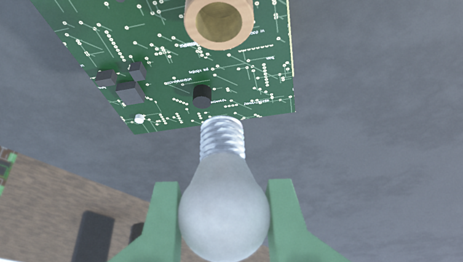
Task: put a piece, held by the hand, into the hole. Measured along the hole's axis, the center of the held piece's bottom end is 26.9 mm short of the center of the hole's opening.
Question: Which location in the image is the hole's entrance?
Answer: (218, 23)
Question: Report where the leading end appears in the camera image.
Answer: (221, 127)
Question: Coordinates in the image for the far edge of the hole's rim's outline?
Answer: (218, 42)
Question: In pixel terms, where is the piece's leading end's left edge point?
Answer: (201, 127)
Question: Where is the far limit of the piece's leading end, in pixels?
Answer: (221, 138)
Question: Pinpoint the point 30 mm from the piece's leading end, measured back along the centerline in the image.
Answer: (224, 233)
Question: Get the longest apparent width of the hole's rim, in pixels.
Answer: 47 px
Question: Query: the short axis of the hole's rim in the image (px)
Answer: 40 px
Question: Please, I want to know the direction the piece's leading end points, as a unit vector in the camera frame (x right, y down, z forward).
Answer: [-0.02, -0.85, 0.53]
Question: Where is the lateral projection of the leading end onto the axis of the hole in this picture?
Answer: (217, 93)
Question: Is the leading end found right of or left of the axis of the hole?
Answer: right
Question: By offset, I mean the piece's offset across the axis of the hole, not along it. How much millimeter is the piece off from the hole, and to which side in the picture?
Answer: 1 mm to the right
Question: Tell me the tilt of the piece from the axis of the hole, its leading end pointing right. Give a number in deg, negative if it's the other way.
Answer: -1
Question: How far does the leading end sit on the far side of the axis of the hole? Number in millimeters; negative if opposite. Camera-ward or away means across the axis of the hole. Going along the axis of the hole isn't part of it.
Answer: 14
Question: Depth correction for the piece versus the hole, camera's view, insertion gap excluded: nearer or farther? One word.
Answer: nearer
